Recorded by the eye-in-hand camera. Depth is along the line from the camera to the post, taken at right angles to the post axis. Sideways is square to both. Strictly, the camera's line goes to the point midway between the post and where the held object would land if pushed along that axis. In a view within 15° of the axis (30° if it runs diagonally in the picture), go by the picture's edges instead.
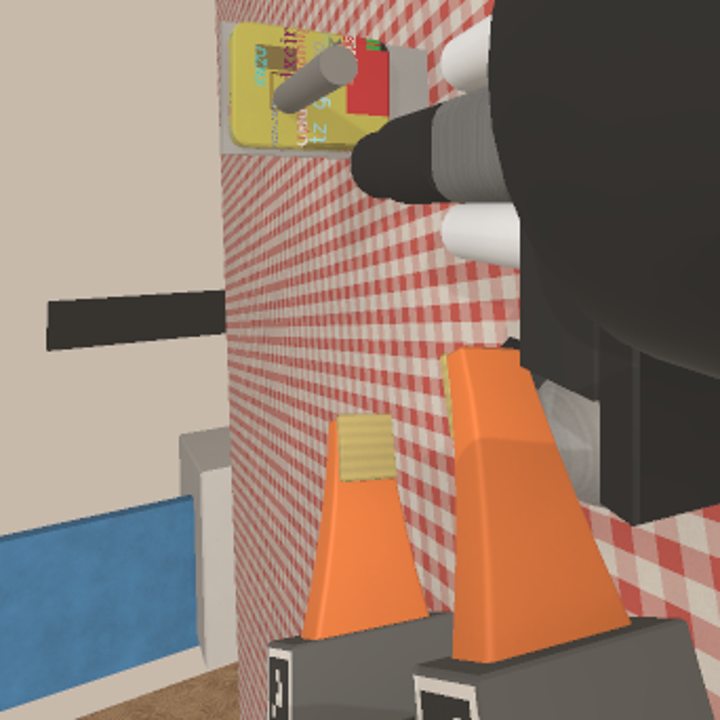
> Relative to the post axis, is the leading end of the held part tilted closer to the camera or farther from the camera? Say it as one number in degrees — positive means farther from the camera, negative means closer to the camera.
0.0

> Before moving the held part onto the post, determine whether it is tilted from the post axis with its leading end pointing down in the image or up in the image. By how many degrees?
0.0°
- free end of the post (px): [338, 64]
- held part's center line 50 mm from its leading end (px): [482, 147]
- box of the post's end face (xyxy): [319, 44, 357, 84]
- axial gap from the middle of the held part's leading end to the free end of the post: 0 mm
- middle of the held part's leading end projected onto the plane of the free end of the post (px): [380, 165]
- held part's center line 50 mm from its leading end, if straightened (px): [482, 147]
